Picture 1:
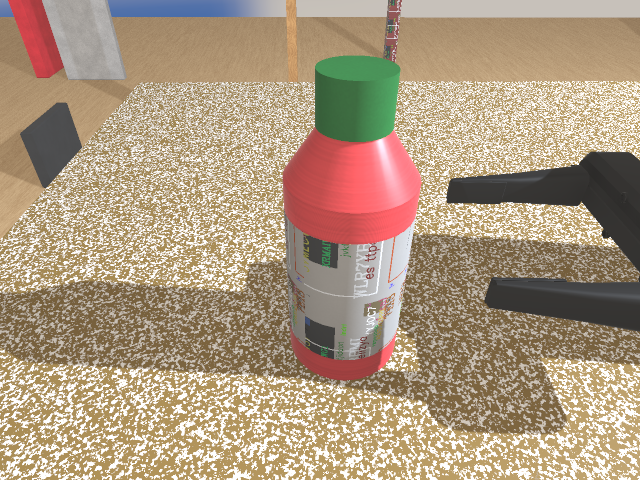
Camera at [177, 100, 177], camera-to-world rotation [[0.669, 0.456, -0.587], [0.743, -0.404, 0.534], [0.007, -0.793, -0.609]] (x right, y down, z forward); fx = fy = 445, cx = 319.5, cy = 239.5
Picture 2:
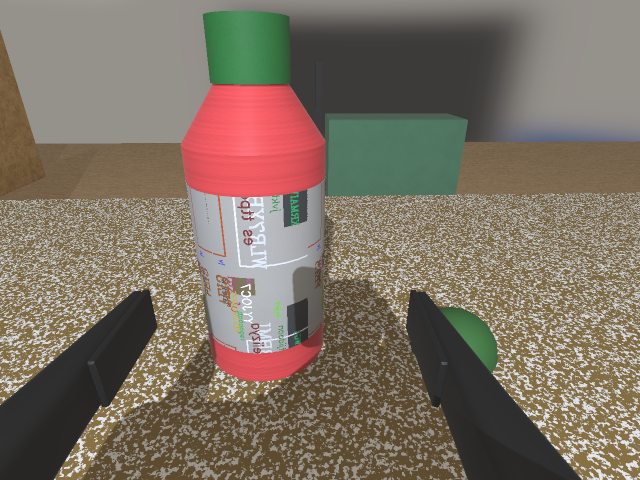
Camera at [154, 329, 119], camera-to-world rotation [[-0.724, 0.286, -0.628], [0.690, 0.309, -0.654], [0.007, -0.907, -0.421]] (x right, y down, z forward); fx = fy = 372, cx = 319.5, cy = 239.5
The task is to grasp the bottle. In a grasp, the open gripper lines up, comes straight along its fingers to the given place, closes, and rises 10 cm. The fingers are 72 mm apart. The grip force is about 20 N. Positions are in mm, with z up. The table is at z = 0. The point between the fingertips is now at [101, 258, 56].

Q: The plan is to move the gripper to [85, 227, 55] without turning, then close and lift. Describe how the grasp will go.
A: A finger catches its edge, and pushes it aside.
